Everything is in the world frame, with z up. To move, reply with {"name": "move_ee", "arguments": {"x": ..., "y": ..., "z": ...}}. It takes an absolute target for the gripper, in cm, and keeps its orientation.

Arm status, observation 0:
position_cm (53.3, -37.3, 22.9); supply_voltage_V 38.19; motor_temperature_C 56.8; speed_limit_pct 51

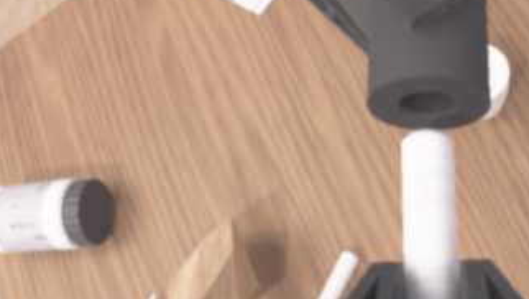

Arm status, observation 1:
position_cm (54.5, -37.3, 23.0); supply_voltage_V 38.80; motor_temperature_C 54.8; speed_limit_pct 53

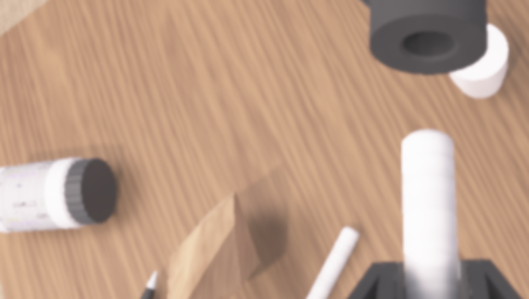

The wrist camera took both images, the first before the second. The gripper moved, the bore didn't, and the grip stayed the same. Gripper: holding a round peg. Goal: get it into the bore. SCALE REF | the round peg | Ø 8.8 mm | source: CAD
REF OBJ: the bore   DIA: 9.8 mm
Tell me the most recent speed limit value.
53%
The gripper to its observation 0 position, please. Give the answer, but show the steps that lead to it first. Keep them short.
Now at (54.5, -37.3, 23.0)
Move by (-1.2, 0.0, -0.1)
x: 54.5 - 1.2 = 53.3
y: -37.3 + 0.0 = -37.3
z: 23.0 - 0.1 = 22.9
Answer: {"name": "move_ee", "arguments": {"x": 53.3, "y": -37.3, "z": 22.9}}
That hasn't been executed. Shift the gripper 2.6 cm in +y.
{"name": "move_ee", "arguments": {"x": 54.5, "y": -34.7, "z": 23.0}}
